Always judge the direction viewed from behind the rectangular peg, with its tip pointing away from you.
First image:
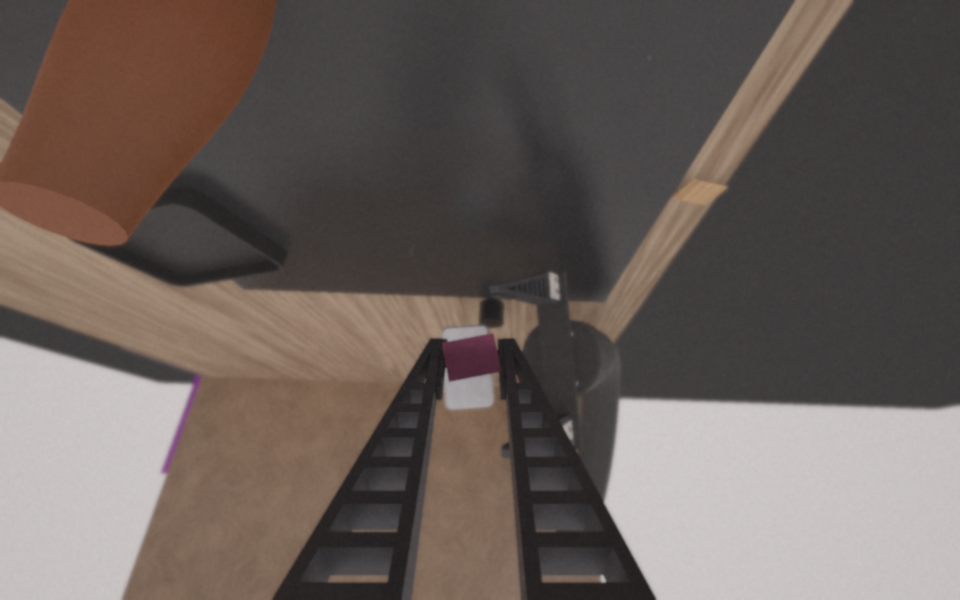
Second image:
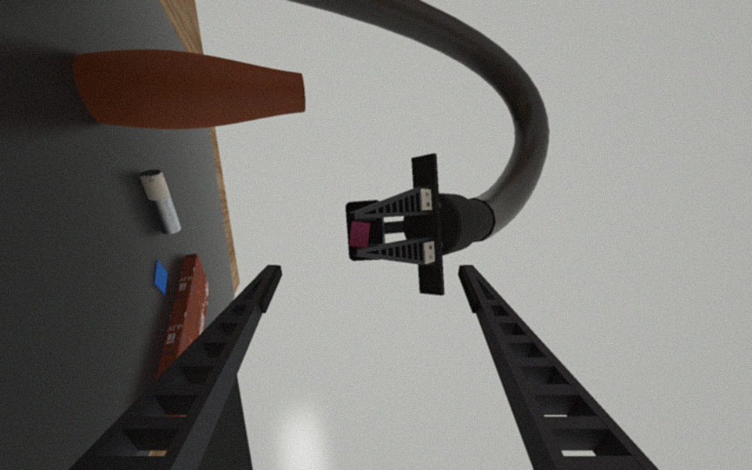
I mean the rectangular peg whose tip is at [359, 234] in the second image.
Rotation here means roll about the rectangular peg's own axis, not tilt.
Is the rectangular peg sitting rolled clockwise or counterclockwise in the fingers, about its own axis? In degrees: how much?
Counterclockwise, 11 degrees
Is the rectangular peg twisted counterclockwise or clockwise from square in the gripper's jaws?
Counterclockwise
